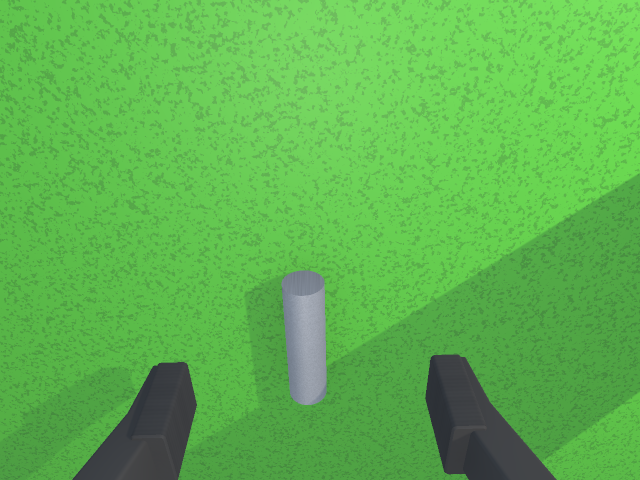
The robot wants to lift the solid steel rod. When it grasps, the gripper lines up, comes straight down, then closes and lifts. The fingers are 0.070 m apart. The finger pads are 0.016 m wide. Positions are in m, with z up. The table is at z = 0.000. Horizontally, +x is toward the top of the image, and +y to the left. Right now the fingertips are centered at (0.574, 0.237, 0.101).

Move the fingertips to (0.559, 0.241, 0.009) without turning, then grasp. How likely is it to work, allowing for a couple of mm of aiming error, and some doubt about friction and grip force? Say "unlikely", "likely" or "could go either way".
unlikely
